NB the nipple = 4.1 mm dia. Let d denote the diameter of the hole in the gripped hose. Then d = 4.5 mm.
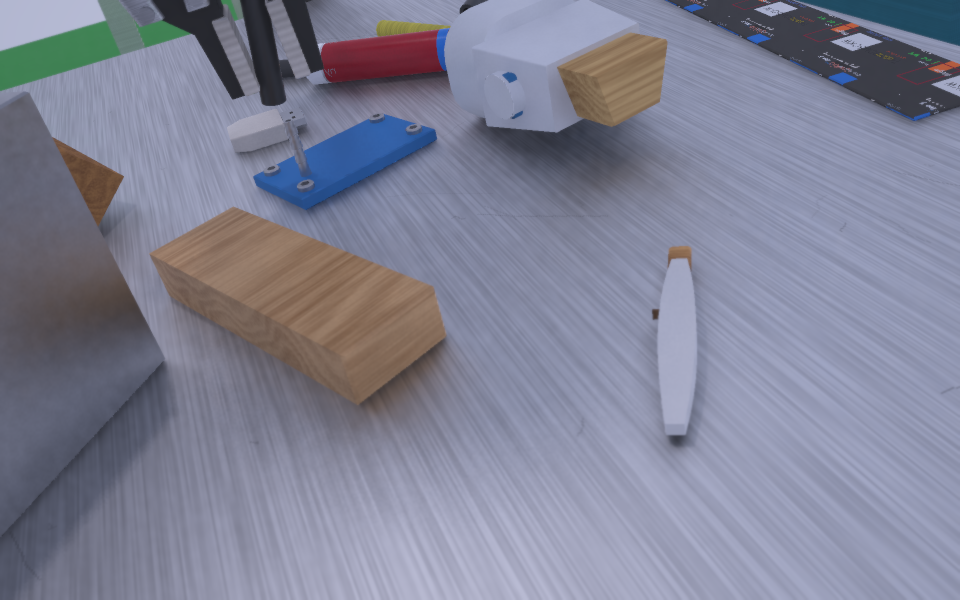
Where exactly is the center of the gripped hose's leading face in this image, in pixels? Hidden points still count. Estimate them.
(274, 101)
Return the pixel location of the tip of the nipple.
(288, 120)
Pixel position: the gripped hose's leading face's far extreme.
(272, 97)
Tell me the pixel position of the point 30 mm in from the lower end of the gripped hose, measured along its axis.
(255, 9)
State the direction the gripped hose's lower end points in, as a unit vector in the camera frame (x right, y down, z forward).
[0.06, 0.83, 0.55]
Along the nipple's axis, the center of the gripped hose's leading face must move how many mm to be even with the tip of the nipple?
8.9 mm
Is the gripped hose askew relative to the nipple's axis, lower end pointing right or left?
Left
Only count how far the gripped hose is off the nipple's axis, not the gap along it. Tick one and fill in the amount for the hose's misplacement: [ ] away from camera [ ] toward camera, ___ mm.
Toward camera, 4.2 mm
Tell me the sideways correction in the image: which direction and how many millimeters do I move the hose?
Right, 2.4 mm
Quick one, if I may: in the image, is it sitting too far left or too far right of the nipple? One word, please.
left
